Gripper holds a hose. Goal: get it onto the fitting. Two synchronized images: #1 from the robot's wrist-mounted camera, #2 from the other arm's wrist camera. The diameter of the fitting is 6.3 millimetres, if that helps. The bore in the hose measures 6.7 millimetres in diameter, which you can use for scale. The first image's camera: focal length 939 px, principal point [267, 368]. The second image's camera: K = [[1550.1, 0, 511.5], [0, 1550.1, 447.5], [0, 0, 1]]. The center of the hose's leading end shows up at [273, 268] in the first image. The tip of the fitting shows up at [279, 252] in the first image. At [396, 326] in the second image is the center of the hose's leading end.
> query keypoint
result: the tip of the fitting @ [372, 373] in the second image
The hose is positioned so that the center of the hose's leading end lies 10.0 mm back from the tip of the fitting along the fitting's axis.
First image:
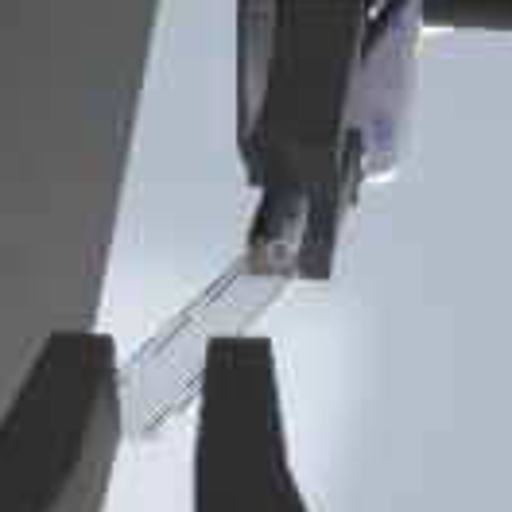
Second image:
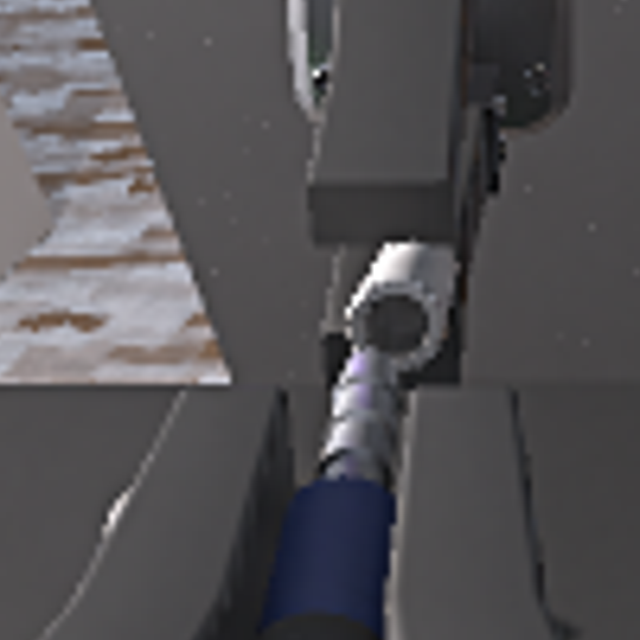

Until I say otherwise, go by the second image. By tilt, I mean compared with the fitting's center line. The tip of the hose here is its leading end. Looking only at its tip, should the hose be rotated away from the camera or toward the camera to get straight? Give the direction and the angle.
Away from the camera, 17°
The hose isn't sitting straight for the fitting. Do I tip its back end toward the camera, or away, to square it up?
Toward
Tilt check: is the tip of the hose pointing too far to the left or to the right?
left
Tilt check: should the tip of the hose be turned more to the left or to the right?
right
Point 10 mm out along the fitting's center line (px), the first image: [273, 277]
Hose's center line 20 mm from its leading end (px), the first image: [219, 321]
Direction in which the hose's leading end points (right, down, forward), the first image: [0.40, -0.48, 0.78]
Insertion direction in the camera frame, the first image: [0.12, -0.51, 0.85]
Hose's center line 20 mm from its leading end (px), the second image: [407, 297]
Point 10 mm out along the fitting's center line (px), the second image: [380, 325]
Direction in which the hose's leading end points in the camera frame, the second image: [0.01, 0.24, -0.97]
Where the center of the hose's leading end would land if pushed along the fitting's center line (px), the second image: [389, 374]
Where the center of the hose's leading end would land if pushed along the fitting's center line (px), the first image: [279, 244]
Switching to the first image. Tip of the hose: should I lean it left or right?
Left.
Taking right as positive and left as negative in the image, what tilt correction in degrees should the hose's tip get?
-16°
